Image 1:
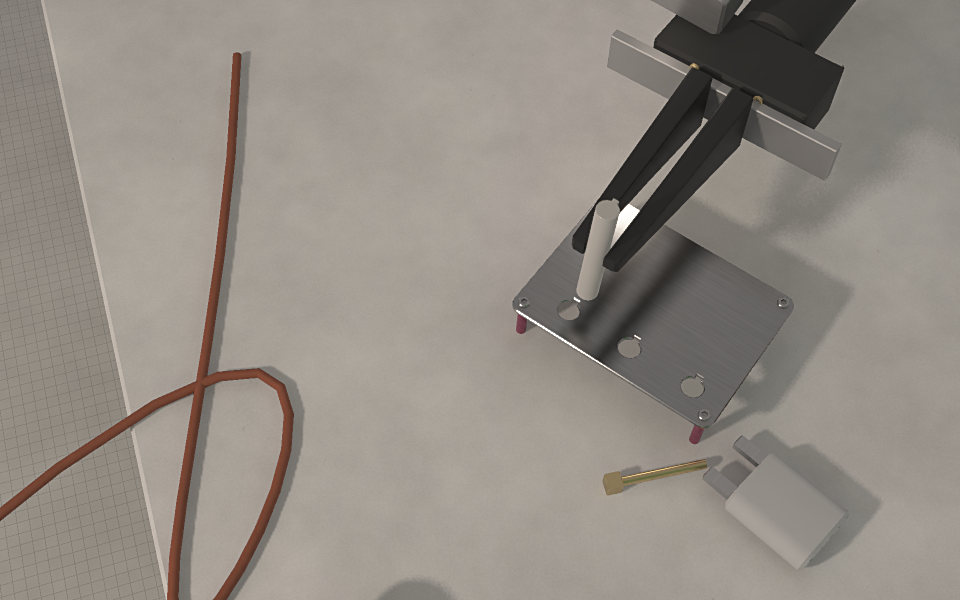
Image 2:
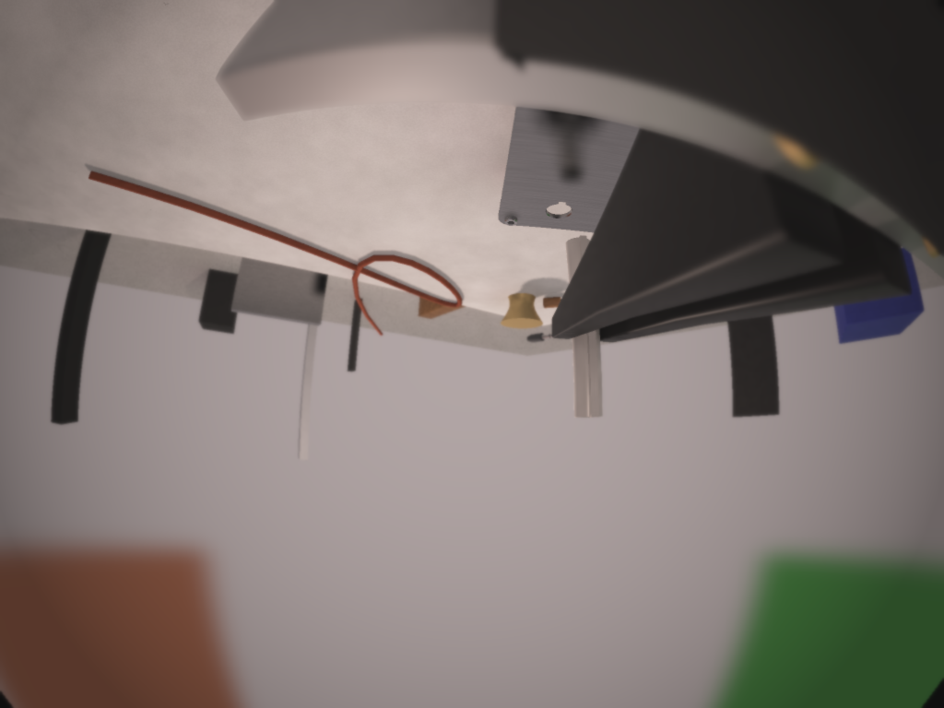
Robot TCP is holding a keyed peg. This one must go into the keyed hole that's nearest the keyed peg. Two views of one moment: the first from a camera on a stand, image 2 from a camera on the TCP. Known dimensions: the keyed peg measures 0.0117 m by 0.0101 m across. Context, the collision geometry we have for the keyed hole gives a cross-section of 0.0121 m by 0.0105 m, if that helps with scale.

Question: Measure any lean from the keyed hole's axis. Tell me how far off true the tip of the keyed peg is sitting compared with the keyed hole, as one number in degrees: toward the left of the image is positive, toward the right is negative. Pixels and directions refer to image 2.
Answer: 2°
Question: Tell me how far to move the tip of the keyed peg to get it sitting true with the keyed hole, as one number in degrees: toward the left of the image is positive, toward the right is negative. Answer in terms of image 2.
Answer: -2°
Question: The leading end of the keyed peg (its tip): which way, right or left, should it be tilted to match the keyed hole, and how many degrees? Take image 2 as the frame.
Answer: Right, 2°
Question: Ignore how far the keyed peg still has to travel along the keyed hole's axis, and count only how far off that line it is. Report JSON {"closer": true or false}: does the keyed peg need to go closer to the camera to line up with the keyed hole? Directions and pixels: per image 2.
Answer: {"closer": false}
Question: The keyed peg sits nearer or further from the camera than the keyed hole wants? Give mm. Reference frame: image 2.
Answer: Nearer, 2.6 mm.
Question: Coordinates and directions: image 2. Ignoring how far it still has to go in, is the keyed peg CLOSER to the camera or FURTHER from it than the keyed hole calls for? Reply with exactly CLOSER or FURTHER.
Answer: CLOSER
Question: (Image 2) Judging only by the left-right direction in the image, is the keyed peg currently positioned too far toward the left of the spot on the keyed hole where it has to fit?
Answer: No
